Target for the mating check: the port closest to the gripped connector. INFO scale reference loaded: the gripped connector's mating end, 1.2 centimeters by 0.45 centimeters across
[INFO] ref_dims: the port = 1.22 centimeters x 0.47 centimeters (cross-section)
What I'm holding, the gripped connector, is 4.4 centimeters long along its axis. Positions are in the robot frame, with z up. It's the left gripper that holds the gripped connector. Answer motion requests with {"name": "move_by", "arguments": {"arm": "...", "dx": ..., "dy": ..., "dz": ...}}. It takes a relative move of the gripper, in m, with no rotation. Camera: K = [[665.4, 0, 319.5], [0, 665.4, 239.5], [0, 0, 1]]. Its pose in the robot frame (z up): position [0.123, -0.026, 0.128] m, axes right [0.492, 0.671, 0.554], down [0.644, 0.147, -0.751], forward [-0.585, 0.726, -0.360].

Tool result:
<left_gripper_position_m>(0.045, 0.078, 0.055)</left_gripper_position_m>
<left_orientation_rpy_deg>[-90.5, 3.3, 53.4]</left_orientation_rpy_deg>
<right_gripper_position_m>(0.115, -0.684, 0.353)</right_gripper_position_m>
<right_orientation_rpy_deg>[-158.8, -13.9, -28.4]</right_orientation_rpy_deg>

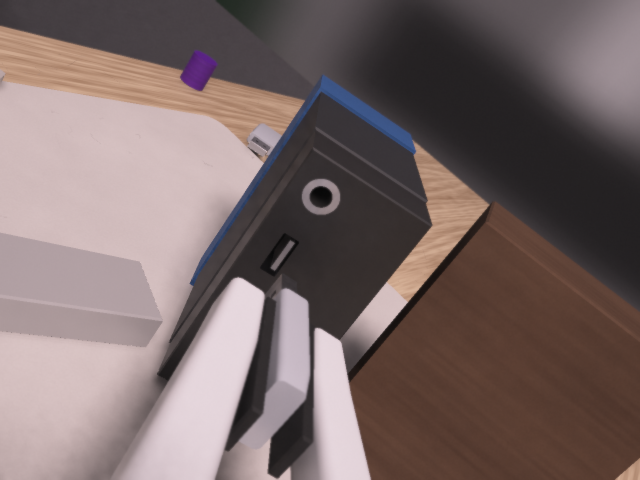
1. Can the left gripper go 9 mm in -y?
{"name": "move_by", "arguments": {"arm": "left", "dx": 0.000, "dy": -0.009, "dz": 0.000}}

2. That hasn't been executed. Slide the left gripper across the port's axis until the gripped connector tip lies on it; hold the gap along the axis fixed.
{"name": "move_by", "arguments": {"arm": "left", "dx": -0.002, "dy": -0.002, "dz": 0.004}}
